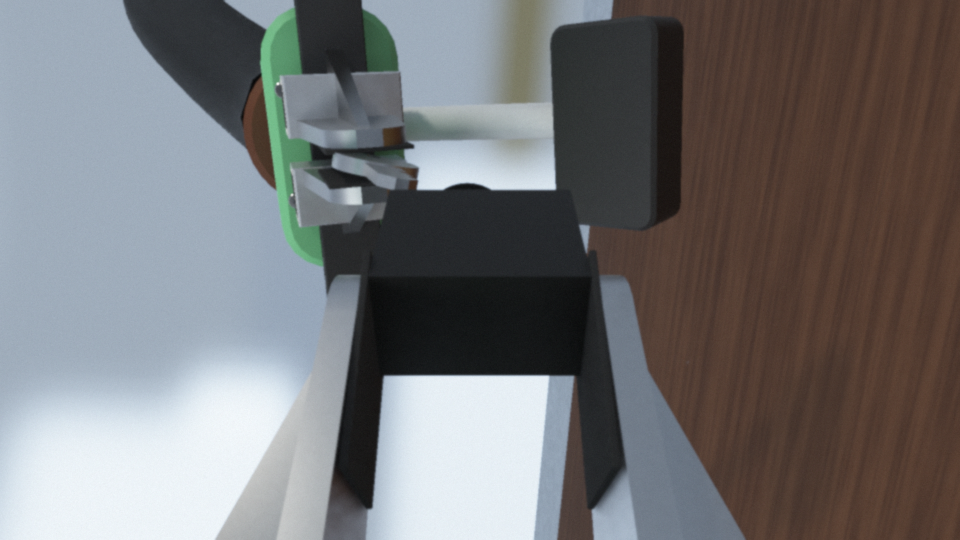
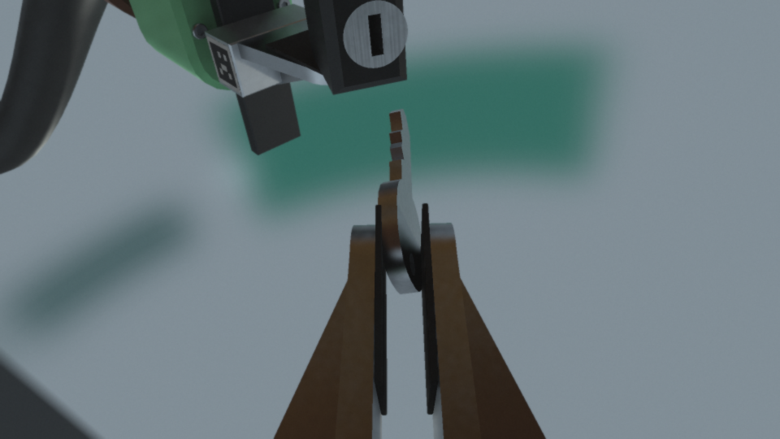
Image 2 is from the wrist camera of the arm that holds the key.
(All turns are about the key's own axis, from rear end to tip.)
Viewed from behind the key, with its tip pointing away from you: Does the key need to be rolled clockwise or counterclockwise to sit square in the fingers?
clockwise
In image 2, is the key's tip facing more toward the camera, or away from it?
away
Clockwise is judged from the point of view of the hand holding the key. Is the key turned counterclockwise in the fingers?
yes
